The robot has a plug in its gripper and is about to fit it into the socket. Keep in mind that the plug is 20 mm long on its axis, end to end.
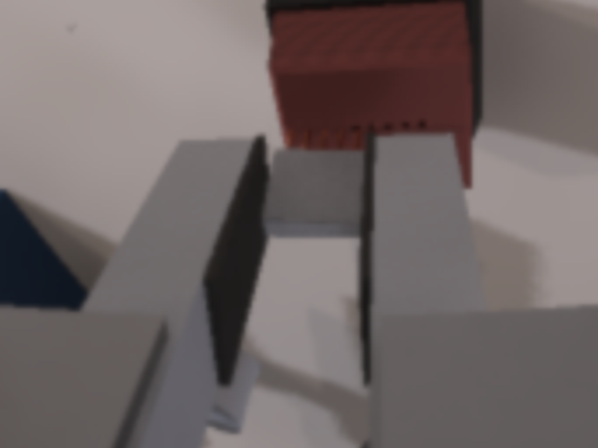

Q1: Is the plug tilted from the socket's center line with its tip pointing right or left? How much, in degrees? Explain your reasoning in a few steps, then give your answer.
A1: Tip at [325, 131]
20 mm back along its center line: [313, 228]
If it were straight, that would be at [320, 236]
The difference has a component of 6.6 px left
At about 7.36 px/mm, that's 6.6 / 7.36 = 0.9 mm
Its back end leans asin(0.9 / 20) = 3° that way, so its tip points right
So: 3 degrees right
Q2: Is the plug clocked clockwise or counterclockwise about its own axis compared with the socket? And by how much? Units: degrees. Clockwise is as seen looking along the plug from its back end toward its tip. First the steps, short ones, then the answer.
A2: Across its tip, its midline runs from [288, 131] to [361, 132]
Matched to the socket, that would run from [289, 132] to [361, 130]
So it's rolled about 3° clockwise
So: 3 degrees clockwise
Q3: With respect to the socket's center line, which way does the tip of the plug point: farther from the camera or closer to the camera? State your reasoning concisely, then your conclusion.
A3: Tip at [325, 131]
20 mm back along its center line: [313, 228]
If it were straight, that would be at [320, 236]
The difference has a component of 7.6 px closer to the camera
At about 4.45 px/mm, that's 7.6 / 4.45 = 1.7 mm
Its back end leans asin(1.7 / 20) = 5° that way, so its tip points farther from the camera
So: farther
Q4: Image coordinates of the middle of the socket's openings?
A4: [388, 127]
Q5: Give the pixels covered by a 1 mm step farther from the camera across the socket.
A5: 4.6
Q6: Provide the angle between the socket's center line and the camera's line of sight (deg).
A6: 46
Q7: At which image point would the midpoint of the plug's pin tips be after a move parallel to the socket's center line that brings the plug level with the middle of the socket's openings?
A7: [325, 130]
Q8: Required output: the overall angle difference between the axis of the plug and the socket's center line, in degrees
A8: 6
